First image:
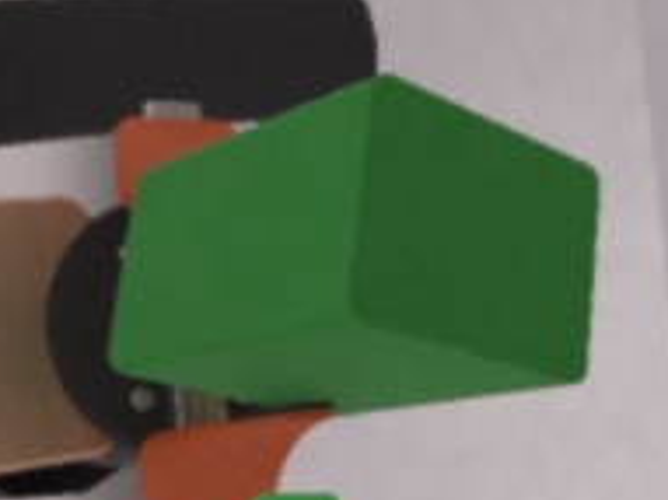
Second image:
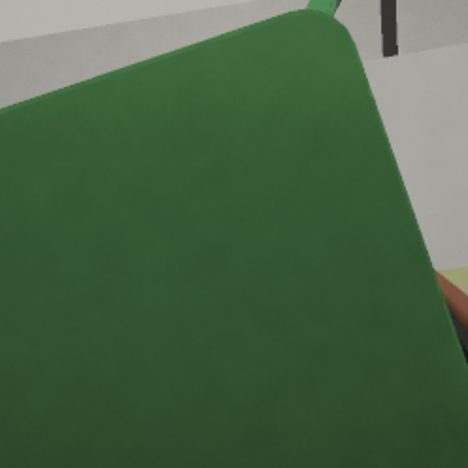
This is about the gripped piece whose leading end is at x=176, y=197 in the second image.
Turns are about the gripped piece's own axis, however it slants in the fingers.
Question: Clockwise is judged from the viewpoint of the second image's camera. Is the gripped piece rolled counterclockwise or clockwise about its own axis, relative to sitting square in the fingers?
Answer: counterclockwise
